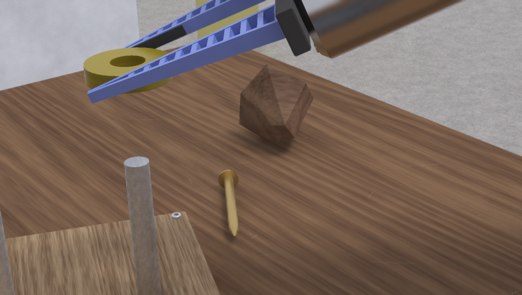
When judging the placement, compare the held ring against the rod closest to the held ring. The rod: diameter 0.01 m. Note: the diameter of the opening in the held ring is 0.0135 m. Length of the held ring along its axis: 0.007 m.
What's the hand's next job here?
It's lined up and straight, so push it straight on.
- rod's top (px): (136, 161)
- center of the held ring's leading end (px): (129, 78)
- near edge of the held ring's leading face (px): (130, 93)
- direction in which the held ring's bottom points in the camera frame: [0.03, 0.91, 0.41]
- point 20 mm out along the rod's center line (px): (131, 115)
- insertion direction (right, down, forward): [0.03, 0.91, 0.41]
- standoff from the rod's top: 35.2 mm
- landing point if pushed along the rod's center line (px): (137, 162)
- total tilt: 0°
